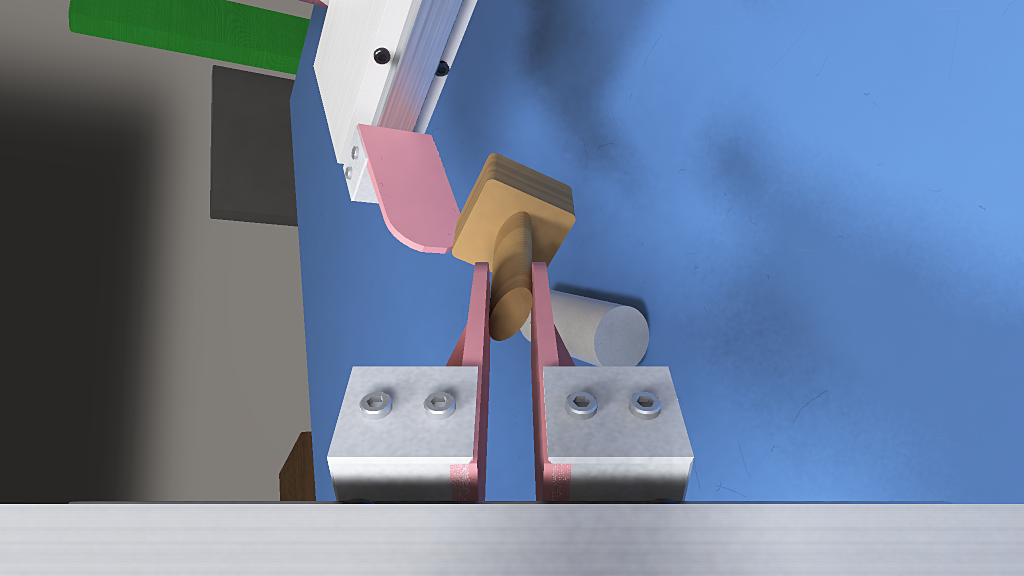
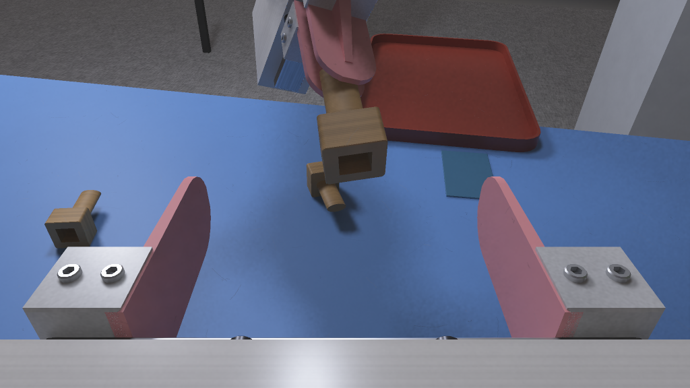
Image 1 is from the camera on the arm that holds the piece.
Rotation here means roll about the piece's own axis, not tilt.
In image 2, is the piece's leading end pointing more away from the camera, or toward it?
Toward

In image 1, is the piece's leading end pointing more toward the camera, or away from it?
Away

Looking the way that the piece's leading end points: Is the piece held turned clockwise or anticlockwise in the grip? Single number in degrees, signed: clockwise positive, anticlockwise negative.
26

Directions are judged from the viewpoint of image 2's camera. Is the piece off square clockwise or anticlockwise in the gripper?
Anticlockwise

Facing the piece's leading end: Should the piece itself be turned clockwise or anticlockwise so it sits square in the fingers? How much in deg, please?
Clockwise, 26°
